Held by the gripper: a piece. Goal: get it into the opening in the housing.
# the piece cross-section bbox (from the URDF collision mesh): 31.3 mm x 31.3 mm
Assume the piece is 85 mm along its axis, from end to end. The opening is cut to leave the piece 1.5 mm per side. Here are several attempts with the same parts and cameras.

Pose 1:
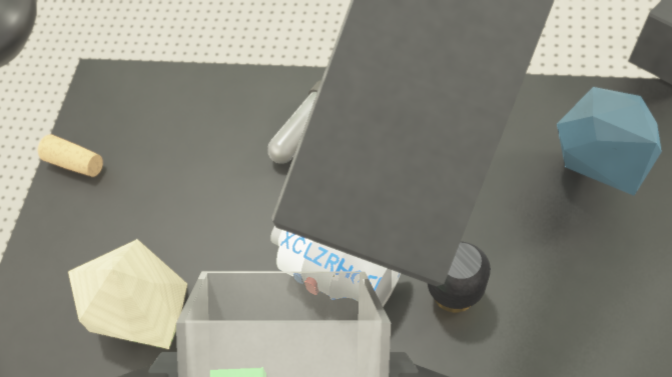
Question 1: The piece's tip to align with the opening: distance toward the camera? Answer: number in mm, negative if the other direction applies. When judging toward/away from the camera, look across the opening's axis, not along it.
-0.7

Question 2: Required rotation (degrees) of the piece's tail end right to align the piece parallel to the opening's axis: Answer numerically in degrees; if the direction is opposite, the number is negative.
-20

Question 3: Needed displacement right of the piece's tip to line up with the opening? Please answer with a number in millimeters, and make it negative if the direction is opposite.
-12.3

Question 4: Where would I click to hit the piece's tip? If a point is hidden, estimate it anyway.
(346, 251)

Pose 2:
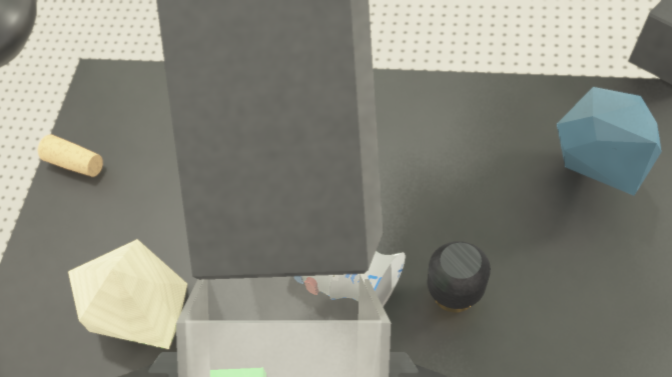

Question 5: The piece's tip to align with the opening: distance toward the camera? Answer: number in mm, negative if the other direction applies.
-1.1

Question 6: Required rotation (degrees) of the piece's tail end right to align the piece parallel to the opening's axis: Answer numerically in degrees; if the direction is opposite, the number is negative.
5

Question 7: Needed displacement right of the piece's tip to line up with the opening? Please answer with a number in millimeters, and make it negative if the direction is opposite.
-2.5

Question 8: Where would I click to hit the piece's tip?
(296, 257)
